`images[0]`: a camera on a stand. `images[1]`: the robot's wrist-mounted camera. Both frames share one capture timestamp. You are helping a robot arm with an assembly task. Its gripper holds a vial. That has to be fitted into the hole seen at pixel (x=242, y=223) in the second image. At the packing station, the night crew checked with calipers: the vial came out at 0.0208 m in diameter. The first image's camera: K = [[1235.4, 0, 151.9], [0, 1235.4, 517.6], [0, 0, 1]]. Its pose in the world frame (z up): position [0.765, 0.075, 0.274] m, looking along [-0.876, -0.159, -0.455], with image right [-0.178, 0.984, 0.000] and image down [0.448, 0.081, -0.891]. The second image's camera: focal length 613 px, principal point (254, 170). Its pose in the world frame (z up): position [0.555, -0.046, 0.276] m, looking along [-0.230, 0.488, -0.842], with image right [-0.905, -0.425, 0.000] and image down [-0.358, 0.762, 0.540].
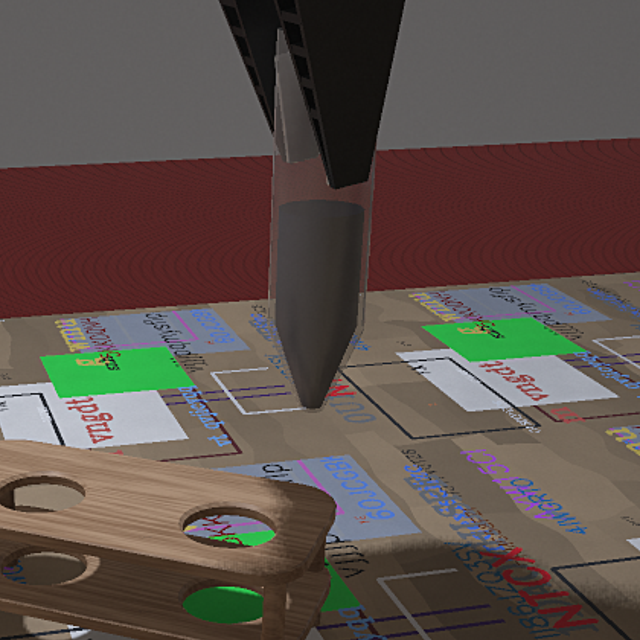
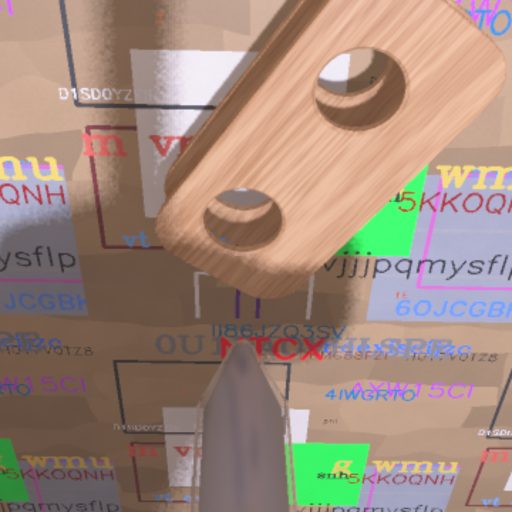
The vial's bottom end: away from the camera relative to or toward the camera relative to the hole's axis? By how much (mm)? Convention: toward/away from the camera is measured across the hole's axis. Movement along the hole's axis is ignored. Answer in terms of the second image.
away, 18 mm

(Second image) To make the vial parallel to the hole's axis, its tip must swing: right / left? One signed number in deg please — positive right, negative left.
1
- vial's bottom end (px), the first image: (311, 408)
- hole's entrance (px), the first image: (229, 524)
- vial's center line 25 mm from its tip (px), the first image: (316, 299)
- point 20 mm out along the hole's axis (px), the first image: (231, 444)
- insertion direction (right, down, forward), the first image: [0.00, 0.89, 0.45]
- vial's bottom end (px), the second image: (242, 346)
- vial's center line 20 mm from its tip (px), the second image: (242, 416)
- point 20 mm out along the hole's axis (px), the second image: (241, 273)
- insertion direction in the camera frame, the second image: [0.00, -0.54, 0.84]
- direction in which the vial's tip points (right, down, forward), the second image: [-0.03, -0.54, 0.84]
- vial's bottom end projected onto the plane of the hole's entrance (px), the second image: (243, 274)
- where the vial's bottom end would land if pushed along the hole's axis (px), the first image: (304, 514)

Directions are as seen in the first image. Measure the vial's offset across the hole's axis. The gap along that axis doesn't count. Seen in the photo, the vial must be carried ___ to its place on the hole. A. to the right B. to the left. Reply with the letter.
B

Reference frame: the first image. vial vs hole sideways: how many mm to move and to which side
17 mm, left
